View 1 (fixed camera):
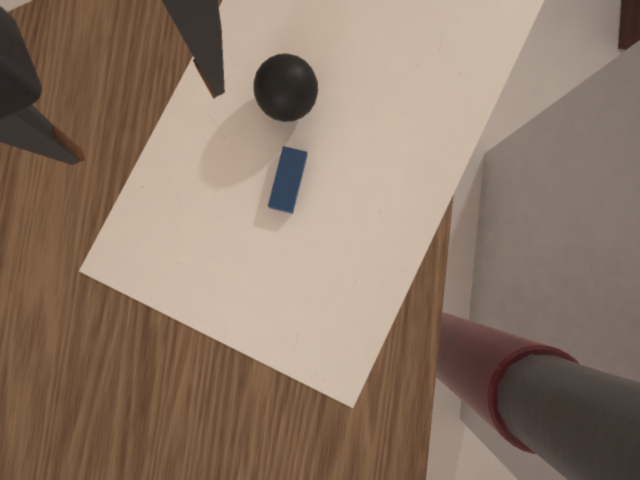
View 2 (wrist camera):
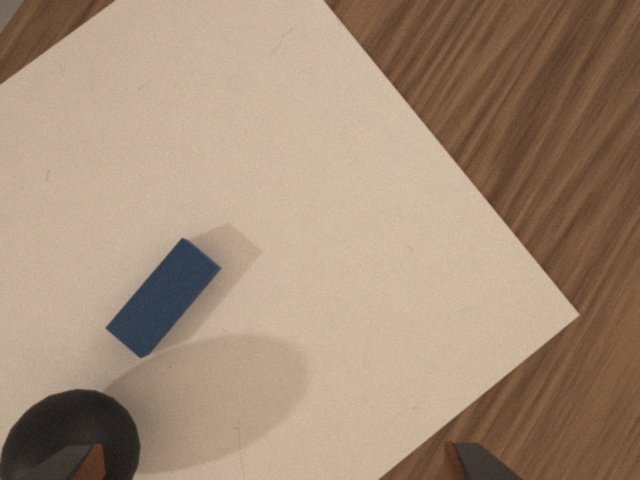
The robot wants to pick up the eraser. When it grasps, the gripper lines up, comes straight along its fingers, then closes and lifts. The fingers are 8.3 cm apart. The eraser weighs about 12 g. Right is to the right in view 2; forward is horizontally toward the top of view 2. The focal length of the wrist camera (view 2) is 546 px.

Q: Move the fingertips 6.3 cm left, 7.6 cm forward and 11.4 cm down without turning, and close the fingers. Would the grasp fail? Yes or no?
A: Yes

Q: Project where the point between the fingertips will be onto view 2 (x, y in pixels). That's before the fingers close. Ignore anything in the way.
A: (157, 212)

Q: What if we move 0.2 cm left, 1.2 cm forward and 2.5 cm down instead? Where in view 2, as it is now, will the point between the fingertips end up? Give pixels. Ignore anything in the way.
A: (274, 386)
